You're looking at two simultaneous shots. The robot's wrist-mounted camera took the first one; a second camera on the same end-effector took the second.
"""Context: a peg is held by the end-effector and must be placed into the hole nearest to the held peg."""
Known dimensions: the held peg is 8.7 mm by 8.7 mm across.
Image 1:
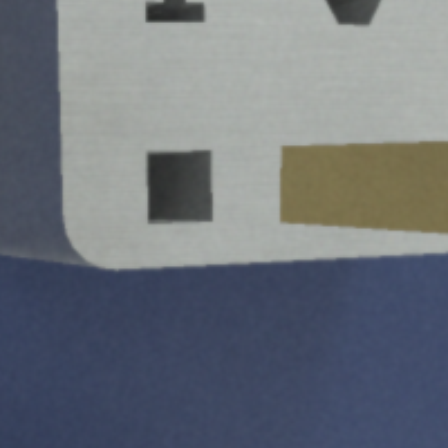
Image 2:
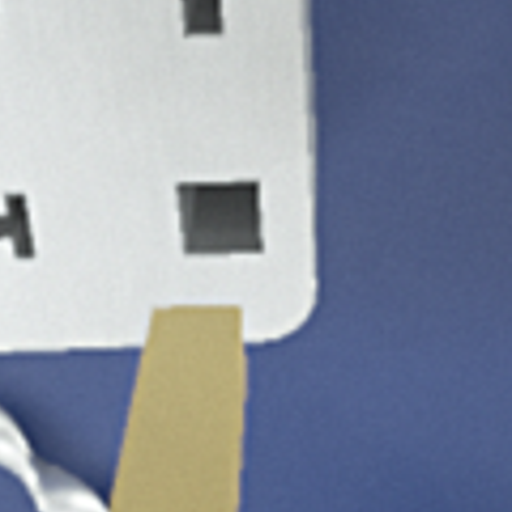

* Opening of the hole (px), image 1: [179, 187]
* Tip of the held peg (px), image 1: [312, 184]
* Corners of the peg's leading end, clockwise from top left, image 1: [280, 145], [344, 146], [343, 222], [279, 222]
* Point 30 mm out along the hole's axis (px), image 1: [308, 184]
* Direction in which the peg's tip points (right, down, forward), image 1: [-0.34, -0.02, 0.94]
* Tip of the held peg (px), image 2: [199, 343]
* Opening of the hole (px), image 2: [220, 218]
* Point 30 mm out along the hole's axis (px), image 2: [200, 353]
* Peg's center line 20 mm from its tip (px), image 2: [184, 459]
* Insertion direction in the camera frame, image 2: [-0.01, -0.47, 0.88]
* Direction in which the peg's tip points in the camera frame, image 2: [-0.03, -0.42, 0.90]
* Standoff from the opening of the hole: 29.5 mm
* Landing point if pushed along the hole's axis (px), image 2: [219, 212]
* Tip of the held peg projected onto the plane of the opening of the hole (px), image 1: [185, 186]
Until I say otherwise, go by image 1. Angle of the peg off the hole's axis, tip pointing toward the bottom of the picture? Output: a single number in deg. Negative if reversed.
-1
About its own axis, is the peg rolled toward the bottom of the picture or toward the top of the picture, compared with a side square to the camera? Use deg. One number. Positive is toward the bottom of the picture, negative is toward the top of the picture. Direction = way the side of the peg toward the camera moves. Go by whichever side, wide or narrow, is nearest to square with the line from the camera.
1
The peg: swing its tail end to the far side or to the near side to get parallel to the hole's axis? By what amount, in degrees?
Near side, 3 degrees
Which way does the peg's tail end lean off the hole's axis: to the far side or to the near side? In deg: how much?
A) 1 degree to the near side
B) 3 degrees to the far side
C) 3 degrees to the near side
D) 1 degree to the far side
B
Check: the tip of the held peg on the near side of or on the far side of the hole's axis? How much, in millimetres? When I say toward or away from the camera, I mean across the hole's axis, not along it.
Far side, 0.8 mm
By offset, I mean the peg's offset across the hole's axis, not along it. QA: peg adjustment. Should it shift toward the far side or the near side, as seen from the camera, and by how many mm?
Near side, 0.8 mm
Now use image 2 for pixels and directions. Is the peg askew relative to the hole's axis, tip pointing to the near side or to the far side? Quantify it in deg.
Far side, 3 degrees
